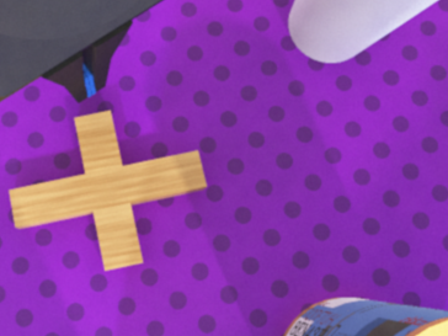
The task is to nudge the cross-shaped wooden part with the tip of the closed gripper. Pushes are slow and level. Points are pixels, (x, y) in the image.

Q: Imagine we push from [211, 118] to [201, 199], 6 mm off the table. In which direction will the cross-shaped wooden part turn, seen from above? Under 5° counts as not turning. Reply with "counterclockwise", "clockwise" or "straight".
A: clockwise
